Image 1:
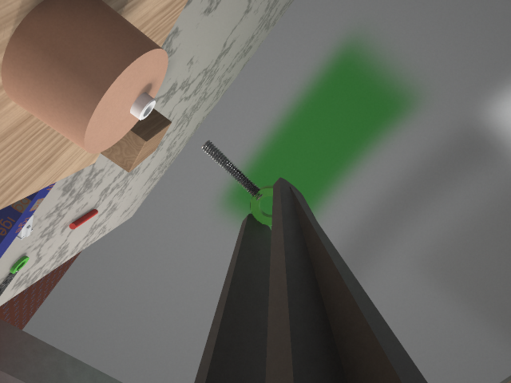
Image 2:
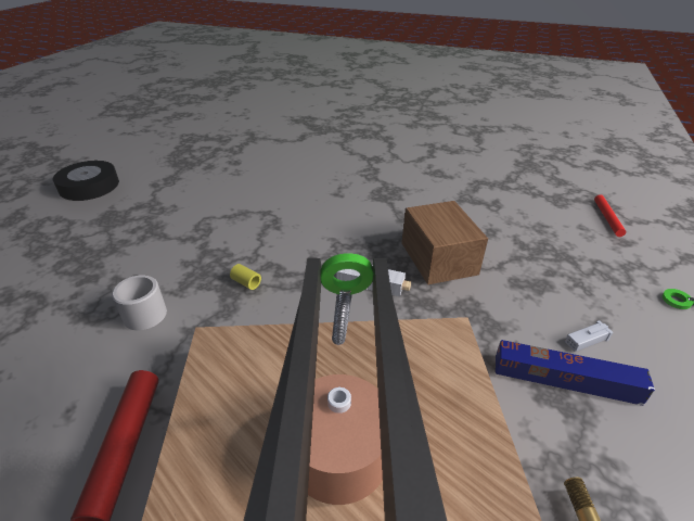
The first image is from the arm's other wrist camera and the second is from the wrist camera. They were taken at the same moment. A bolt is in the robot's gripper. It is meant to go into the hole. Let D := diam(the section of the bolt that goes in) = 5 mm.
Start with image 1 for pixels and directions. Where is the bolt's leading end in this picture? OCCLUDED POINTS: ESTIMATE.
x=205, y=144
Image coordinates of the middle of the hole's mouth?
x=148, y=110
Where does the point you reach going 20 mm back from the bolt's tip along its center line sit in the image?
x=242, y=179
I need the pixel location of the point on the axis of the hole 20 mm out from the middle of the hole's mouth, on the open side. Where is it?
x=195, y=145
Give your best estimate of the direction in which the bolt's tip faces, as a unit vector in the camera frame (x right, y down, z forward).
[-0.72, -0.69, -0.08]
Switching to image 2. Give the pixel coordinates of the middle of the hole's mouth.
x=339, y=396
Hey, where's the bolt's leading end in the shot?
x=338, y=339
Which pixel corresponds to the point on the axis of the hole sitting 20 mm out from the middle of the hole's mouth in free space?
x=338, y=362
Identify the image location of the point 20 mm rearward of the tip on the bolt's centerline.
x=342, y=305
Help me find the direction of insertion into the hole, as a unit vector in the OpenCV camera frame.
[0.00, 0.78, 0.63]
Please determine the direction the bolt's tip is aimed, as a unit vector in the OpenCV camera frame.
[-0.09, 0.68, 0.73]
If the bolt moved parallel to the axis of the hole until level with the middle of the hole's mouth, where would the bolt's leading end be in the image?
x=338, y=377
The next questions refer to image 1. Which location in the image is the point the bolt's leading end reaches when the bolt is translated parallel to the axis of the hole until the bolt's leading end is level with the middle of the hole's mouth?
x=157, y=108
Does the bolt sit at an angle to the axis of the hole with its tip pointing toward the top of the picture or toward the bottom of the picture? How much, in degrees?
7° up
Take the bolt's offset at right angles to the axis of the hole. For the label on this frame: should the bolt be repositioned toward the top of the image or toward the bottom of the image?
Bottom
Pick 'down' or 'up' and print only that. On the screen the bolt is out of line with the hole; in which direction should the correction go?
down
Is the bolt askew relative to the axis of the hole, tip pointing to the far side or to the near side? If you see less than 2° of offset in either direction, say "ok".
far side
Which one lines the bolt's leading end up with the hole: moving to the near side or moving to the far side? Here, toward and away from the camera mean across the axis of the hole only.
near side
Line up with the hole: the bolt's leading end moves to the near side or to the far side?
near side
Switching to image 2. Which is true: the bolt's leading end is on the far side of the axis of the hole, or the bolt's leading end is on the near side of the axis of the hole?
far side
